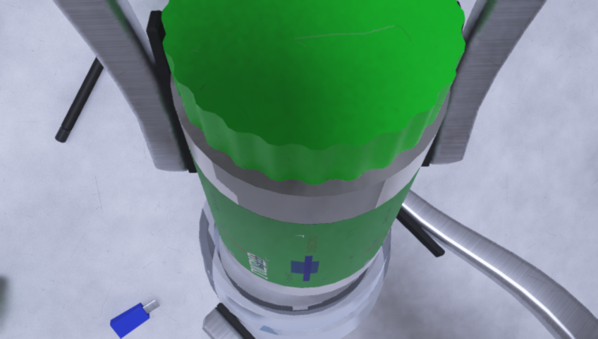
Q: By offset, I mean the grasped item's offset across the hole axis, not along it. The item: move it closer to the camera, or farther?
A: Farther
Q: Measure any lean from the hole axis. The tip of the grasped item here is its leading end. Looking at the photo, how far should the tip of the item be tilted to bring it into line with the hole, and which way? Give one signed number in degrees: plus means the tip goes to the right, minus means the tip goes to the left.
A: 2°
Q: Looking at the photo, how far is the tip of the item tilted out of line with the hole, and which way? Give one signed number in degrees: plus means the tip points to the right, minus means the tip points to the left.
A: -2°
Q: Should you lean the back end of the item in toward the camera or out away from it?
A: away
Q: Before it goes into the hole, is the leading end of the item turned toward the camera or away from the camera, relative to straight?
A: away
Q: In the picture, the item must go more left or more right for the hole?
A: More left
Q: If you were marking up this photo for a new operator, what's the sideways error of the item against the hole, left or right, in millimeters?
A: Right, 2.6 mm
